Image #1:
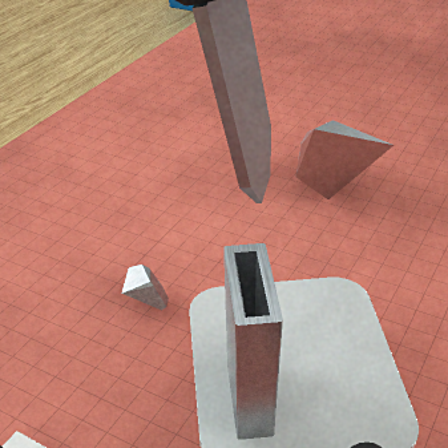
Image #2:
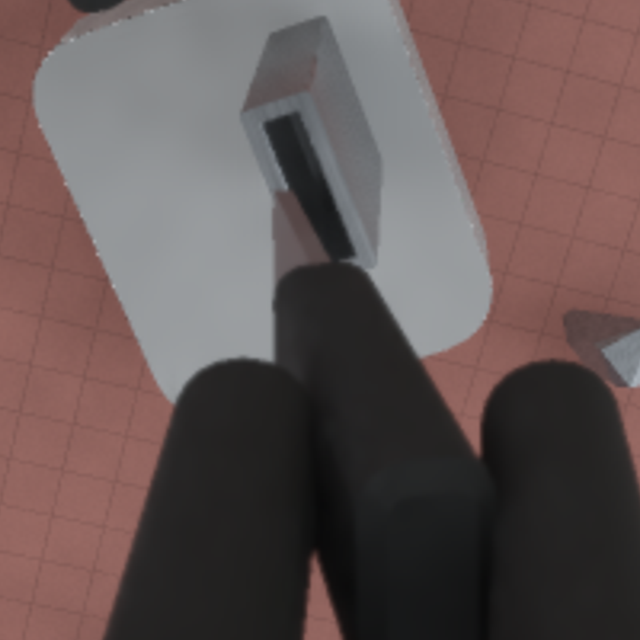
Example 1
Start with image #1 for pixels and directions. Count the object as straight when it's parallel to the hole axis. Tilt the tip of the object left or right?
Left
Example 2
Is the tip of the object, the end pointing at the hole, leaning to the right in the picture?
Yes
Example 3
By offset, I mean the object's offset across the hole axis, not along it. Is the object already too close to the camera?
Yes
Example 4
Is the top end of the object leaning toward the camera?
Yes
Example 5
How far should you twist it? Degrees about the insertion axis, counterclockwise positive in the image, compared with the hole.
+20
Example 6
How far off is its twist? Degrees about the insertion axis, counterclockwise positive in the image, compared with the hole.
-20
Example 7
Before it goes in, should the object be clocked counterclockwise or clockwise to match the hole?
counterclockwise
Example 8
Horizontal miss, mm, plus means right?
2.3 mm
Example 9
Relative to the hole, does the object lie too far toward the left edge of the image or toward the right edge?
It lies too far toward the right edge.
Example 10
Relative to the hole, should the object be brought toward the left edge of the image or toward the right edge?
It should be brought toward the left edge.
